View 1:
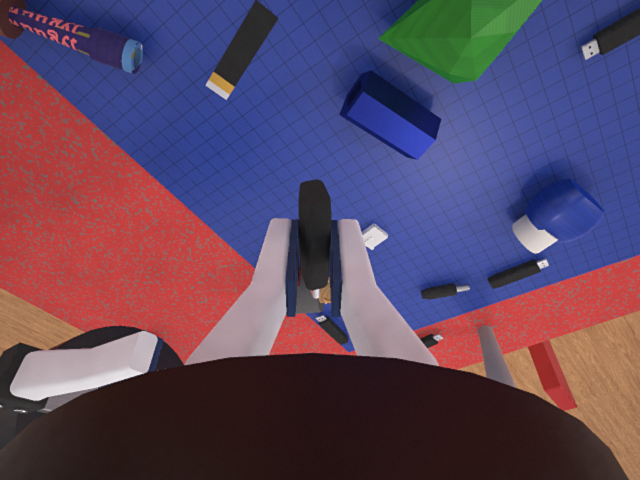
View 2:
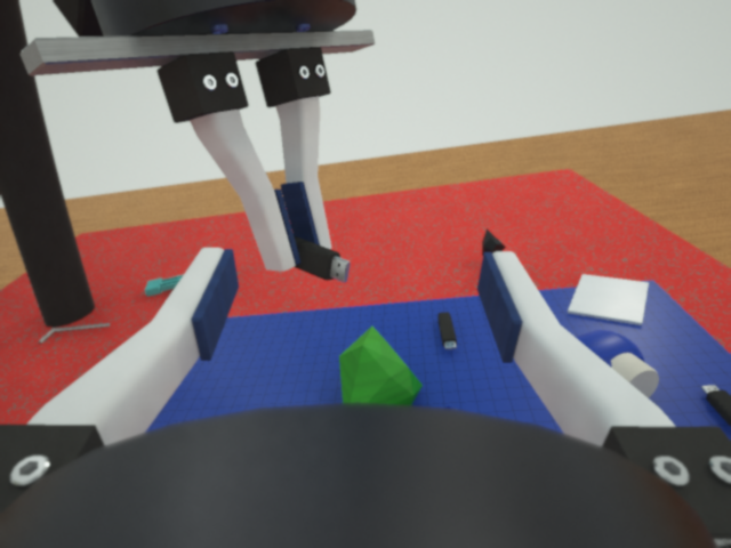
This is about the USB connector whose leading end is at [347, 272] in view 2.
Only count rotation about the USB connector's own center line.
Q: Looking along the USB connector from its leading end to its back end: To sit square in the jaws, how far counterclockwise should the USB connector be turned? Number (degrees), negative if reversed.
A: +17
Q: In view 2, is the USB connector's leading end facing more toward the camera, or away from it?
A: Toward
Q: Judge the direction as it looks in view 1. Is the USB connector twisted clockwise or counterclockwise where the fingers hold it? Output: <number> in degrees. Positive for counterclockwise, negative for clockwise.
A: +17
